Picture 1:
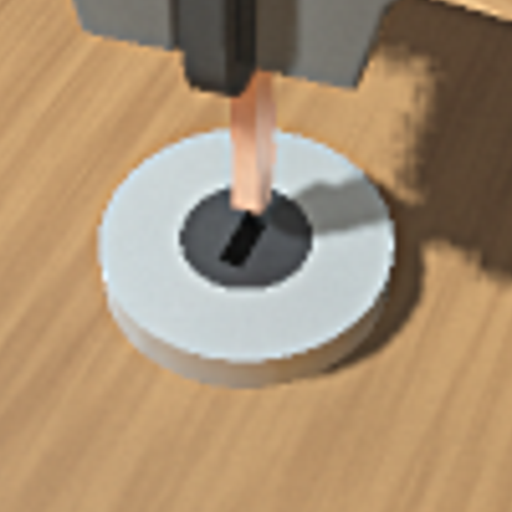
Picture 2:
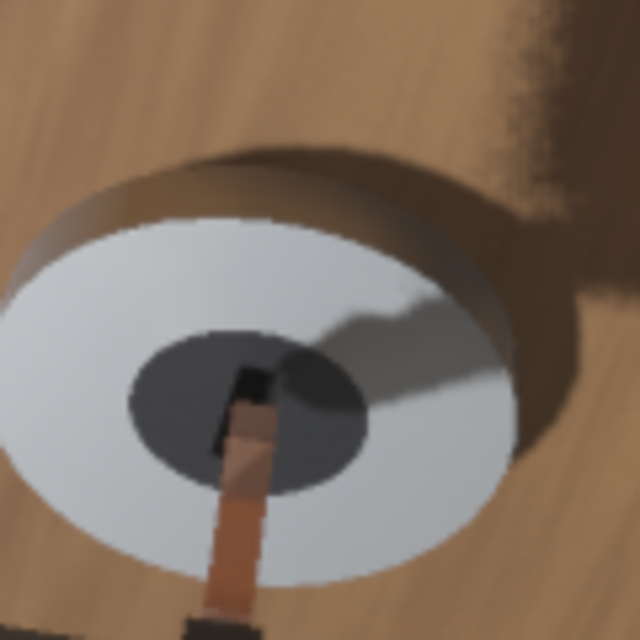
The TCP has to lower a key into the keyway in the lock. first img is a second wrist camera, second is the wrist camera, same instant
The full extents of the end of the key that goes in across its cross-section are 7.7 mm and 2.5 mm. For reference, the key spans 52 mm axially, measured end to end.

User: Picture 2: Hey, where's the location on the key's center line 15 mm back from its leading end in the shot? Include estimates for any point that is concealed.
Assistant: (228, 604)
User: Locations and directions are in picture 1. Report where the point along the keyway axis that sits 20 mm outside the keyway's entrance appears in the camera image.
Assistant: (243, 101)
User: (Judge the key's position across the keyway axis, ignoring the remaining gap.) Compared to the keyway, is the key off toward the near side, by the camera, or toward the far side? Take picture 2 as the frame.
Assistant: Toward the near side, 2.6 mm.
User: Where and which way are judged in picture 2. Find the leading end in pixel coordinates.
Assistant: (254, 419)
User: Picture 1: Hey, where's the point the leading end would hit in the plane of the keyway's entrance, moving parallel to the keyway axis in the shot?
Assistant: (257, 218)
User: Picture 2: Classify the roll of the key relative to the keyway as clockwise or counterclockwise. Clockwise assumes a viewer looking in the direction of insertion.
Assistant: counterclockwise
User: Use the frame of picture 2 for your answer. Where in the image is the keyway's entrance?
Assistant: (248, 415)
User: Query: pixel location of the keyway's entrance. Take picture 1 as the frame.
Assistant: (246, 236)
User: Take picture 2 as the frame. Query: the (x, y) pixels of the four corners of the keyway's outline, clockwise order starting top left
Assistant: (239, 363), (287, 374), (256, 465), (210, 454)
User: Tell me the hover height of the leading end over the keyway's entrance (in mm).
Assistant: 3.0 mm
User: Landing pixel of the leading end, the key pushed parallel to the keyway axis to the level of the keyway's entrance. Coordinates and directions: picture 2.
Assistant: (259, 384)
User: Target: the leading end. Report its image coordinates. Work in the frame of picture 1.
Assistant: (257, 199)
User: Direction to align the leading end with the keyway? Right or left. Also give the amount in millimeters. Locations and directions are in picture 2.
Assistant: left, 0.4 mm
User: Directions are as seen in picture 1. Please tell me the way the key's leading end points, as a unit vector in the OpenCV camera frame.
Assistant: [0.01, 0.70, 0.72]
